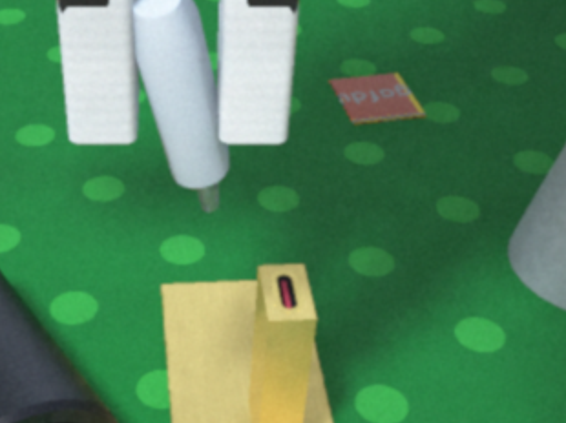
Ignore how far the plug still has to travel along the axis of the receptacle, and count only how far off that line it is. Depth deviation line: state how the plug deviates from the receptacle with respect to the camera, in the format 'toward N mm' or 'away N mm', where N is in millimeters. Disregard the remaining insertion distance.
toward 11.0 mm

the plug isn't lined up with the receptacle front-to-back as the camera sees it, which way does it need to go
back, away from the camera

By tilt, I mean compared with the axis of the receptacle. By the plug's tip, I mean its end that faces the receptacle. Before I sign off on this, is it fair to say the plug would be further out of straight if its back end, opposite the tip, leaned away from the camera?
No

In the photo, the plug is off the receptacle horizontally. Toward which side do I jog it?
The right side

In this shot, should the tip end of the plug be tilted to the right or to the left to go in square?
It should be tilted to the left.

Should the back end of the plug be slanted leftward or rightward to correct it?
It should be slanted rightward.
